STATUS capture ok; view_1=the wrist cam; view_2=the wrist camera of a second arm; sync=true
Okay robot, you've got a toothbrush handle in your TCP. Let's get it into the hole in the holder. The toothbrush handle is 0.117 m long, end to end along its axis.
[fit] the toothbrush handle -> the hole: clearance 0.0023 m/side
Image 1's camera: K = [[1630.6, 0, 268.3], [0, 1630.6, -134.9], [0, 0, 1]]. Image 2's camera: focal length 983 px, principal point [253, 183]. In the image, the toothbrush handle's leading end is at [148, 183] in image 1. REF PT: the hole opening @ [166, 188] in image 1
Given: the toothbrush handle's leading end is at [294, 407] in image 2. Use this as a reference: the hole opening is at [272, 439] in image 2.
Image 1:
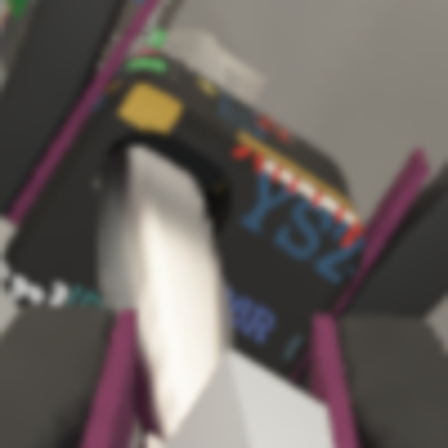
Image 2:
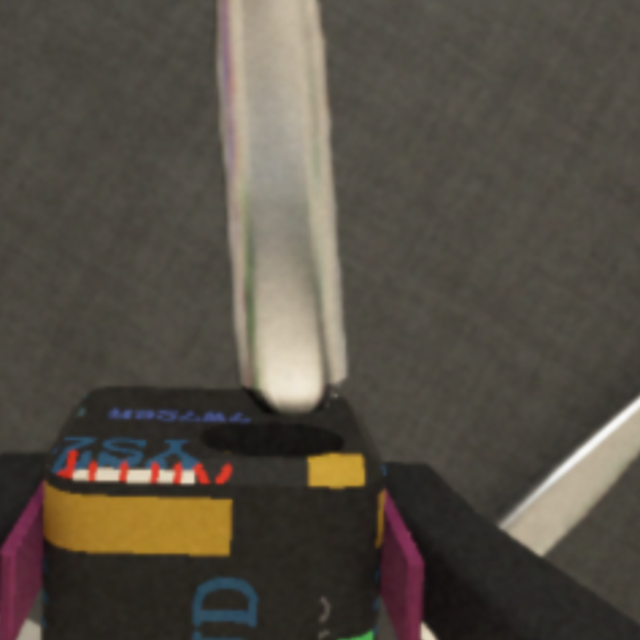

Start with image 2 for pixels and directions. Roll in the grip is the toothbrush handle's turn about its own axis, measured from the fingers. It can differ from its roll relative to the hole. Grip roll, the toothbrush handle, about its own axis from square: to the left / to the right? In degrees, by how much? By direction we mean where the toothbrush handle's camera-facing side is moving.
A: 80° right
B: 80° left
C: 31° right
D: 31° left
D

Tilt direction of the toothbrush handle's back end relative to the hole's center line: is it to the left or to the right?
Left

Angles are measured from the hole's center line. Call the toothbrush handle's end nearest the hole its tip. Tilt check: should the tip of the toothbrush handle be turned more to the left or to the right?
left

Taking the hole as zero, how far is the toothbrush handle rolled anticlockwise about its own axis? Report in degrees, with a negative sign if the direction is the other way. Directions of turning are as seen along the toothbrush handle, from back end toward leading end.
-1

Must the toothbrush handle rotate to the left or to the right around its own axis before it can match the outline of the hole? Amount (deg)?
Right, 1°

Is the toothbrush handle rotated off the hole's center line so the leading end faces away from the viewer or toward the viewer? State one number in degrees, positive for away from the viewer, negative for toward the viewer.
+1
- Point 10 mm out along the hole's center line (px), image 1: [162, 204]
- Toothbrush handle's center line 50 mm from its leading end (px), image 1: [167, 308]
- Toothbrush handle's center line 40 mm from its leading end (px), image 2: [272, 93]
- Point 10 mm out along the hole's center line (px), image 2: [275, 362]
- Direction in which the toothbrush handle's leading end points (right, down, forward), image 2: [0.07, 0.99, 0.08]
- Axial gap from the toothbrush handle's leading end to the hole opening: 0.004 m
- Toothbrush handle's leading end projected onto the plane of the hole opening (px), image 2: [292, 439]
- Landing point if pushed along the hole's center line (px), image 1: [150, 177]

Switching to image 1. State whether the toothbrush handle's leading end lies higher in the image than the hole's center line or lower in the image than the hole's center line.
Higher

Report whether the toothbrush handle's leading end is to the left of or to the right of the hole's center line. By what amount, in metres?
Left, 0.002 m
